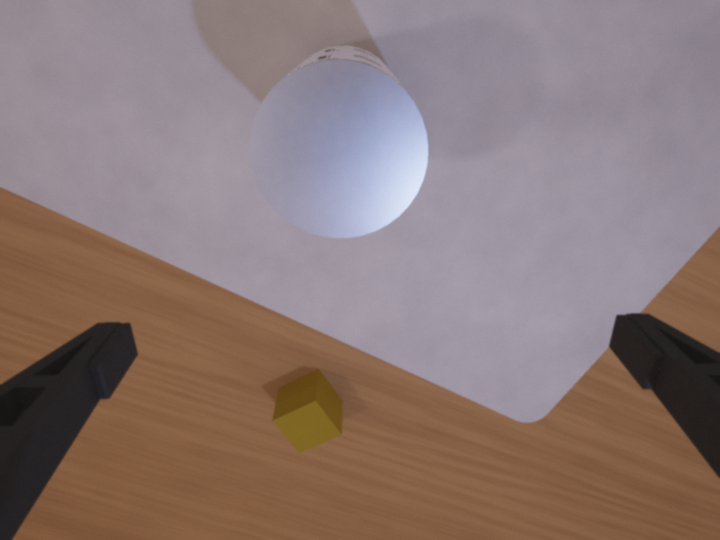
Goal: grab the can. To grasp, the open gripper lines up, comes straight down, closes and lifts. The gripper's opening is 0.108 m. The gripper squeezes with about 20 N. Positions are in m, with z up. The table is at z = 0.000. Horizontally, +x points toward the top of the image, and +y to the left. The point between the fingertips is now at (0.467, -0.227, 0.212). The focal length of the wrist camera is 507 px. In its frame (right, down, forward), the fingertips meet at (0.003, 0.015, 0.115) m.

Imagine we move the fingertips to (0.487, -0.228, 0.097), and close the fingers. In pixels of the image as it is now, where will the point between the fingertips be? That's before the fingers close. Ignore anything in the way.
(365, 138)

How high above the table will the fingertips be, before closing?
0.097 m

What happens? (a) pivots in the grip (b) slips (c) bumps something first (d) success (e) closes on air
d
